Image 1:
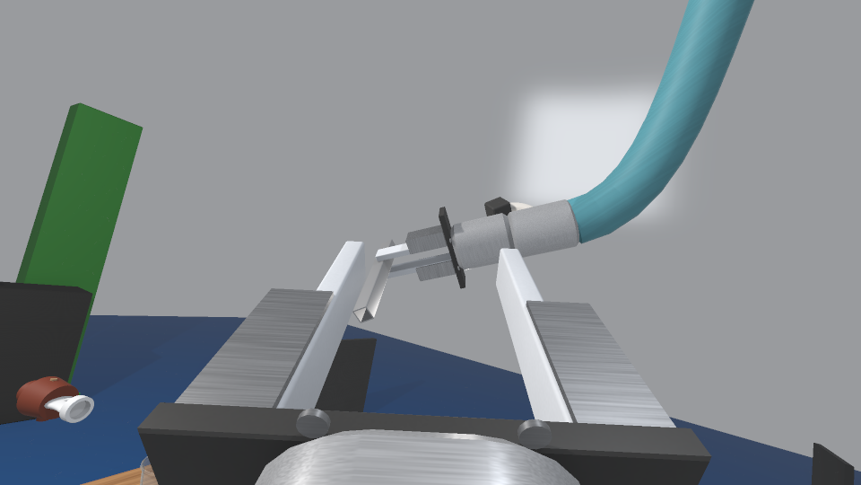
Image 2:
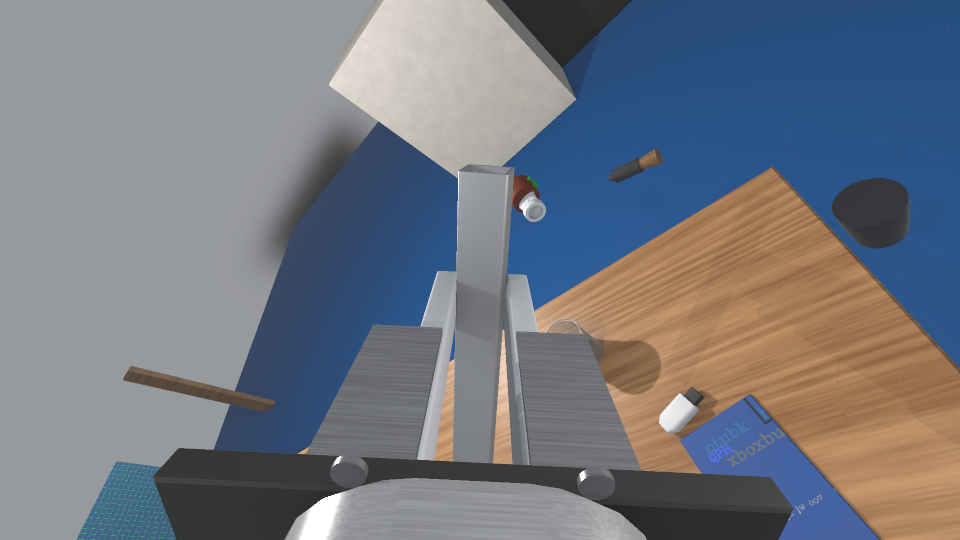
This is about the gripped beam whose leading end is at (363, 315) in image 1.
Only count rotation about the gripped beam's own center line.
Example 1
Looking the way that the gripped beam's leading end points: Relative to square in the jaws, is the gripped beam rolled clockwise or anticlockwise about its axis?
clockwise
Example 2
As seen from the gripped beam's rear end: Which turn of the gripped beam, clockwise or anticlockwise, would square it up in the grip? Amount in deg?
9 degrees anticlockwise
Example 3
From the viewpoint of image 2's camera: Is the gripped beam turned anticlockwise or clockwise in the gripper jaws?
clockwise
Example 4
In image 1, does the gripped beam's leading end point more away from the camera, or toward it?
toward
